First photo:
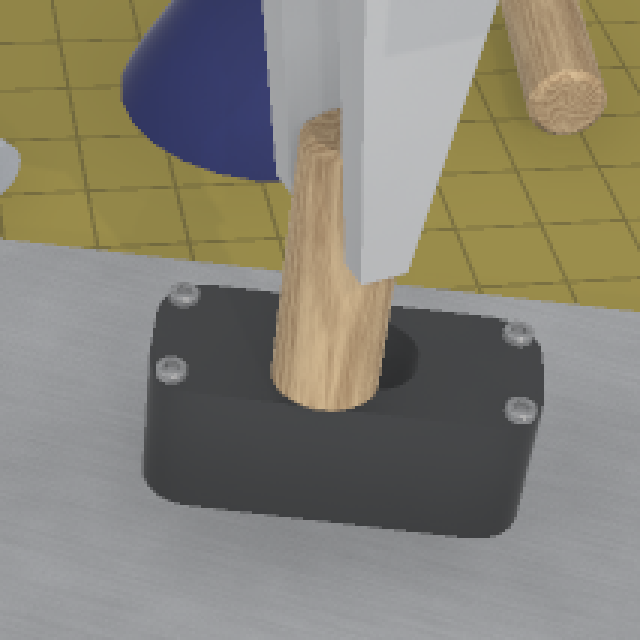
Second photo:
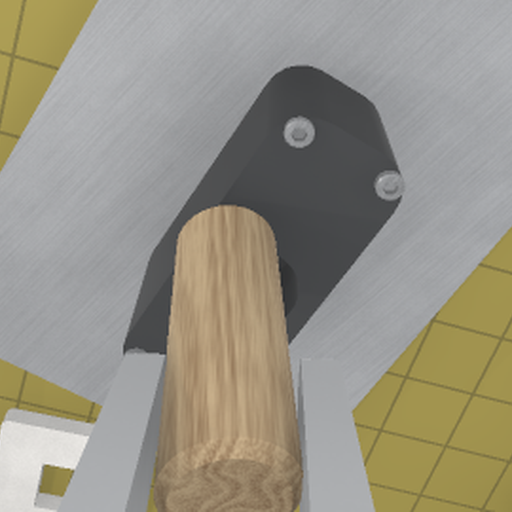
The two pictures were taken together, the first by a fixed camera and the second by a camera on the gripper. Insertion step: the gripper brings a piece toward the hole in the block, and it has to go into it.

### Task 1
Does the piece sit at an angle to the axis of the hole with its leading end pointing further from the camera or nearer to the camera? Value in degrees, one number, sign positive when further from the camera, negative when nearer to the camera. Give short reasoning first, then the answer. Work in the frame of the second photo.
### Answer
If it were straight, the piece would be seen about 34° from end-on
It's seen about 37° from end-on
Its back end leans 37 - 34 = 3° further from the camera, so its leading end points nearer to the camera
Answer: -3
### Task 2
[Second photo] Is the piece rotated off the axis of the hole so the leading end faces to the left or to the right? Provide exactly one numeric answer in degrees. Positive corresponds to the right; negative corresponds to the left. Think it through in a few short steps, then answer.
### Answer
Leading end at (226, 241)
50 mm back along its center line: (229, 426)
If it were straight, that would be at (204, 415)
The difference has a component of 25.3 px to the right
At about 5.96 px/mm, that's 25.3 / 5.96 = 4.2 mm
Its back end leans asin(4.2 / 50) = 5° that way, so its leading end points to the left
Answer: -5
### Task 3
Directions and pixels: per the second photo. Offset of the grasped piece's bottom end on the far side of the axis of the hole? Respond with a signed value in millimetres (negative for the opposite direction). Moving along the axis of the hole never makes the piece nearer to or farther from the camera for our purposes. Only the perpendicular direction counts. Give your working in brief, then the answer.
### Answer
The second photo: leading end at (226, 241), hole at (251, 289)
The first photo: leading end at (323, 383), hole at (367, 353)
Let g be the gap along the axis, d the offset away from the second photo's camera, and s the offset to the right in the second photo
s ≈ -7.0 mm
In the second photo it looks -10.4 mm out along the axis: 0.61 g + 0.79 d + 0.03 s = -10.4
In the first photo it looks -8.2 mm across the axis (right is positive): 0.86 d - 0.52 s = -8.2
Solving: g = 1.1 mm, d = -13.8 mm
Answer: -13.8
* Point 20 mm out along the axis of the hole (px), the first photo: (378, 284)
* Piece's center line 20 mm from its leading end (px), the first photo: (334, 308)
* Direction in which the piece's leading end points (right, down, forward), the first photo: [-0.08, 0.81, 0.58]
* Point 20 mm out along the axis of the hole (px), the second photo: (247, 349)
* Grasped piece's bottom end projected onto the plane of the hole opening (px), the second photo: (226, 239)
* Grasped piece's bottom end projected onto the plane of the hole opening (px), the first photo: (323, 386)
